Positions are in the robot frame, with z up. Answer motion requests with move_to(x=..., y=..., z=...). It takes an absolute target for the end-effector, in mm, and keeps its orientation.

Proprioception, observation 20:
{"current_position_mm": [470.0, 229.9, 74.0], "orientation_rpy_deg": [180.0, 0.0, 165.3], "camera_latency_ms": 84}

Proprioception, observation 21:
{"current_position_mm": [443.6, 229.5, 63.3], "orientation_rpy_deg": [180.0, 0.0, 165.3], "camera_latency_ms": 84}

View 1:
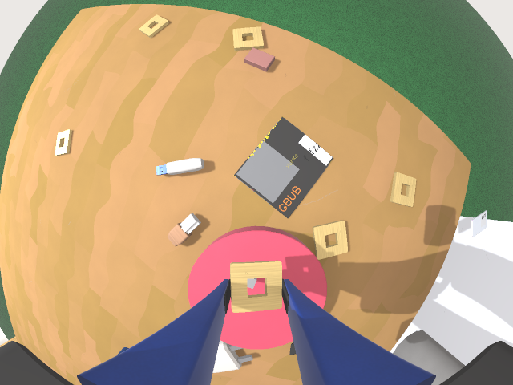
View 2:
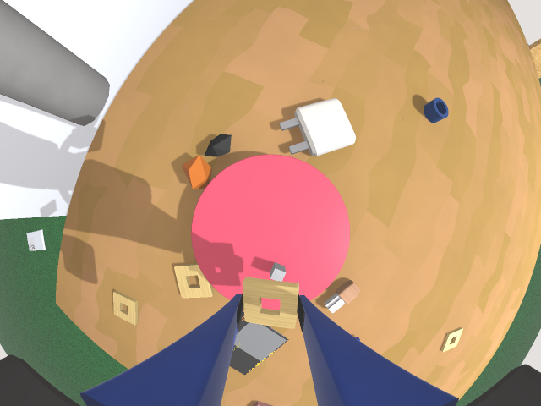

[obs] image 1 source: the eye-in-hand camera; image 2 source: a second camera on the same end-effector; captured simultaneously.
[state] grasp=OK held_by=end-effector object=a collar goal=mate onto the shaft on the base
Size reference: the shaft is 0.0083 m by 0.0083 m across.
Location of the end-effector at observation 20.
[470.0, 229.9, 74.0]

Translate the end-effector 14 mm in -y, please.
move_to(x=443.6, y=215.5, z=63.3)
